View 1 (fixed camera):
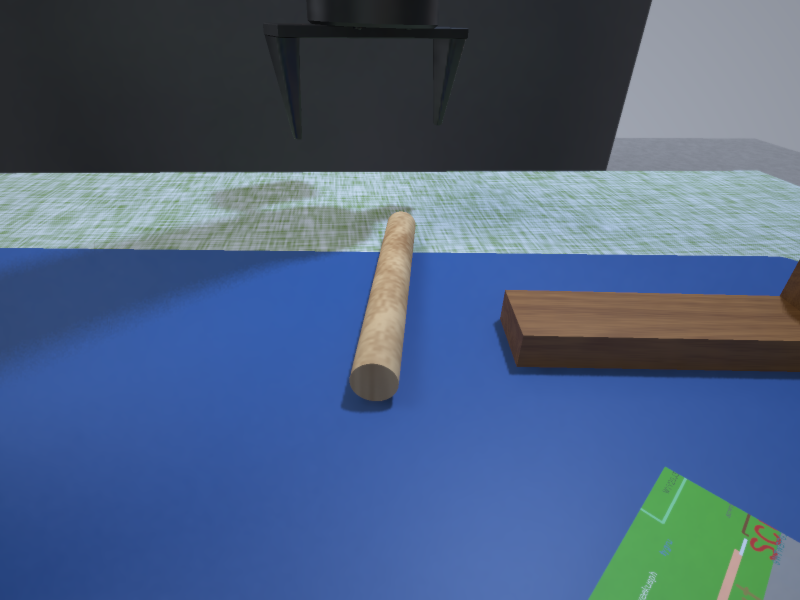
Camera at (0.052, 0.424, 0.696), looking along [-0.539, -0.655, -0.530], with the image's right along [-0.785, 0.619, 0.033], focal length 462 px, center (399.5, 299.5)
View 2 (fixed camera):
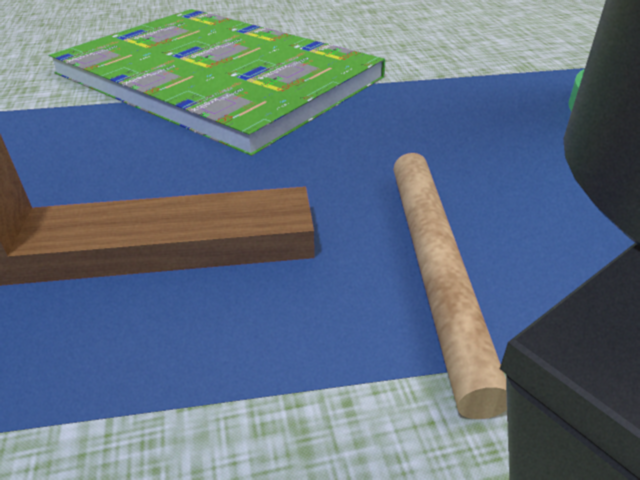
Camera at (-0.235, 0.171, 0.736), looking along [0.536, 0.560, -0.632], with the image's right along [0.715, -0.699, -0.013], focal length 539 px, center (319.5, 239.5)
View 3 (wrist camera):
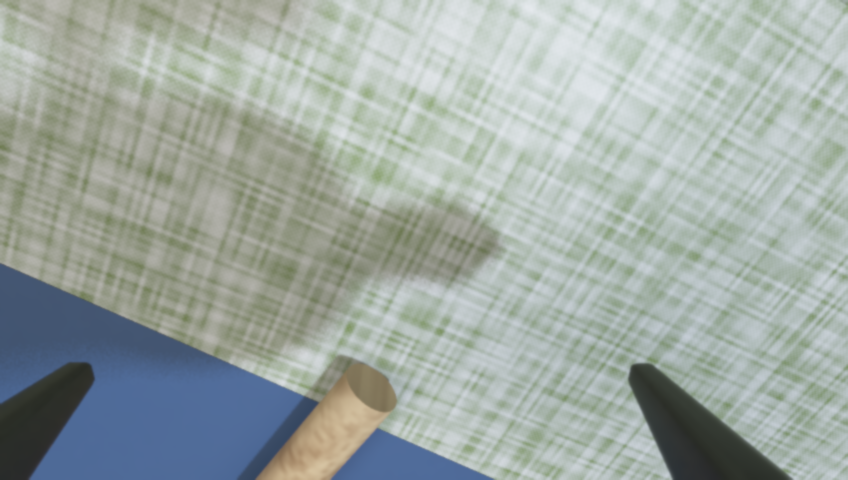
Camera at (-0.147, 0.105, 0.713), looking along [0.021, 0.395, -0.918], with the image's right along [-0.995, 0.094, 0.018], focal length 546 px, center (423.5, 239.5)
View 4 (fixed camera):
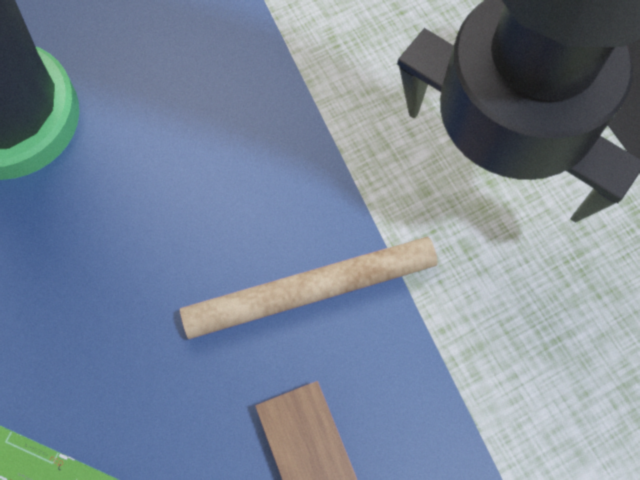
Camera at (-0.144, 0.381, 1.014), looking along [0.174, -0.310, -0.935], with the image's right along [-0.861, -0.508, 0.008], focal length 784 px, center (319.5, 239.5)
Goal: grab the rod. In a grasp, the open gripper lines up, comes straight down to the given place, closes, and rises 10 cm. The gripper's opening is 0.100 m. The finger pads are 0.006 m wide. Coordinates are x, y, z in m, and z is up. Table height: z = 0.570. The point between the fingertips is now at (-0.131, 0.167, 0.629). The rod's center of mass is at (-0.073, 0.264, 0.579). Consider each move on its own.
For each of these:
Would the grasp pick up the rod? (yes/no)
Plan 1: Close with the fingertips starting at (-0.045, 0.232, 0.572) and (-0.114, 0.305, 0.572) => yes
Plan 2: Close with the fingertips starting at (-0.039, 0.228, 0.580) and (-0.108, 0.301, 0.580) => yes
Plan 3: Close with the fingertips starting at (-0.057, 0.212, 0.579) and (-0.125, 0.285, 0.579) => yes
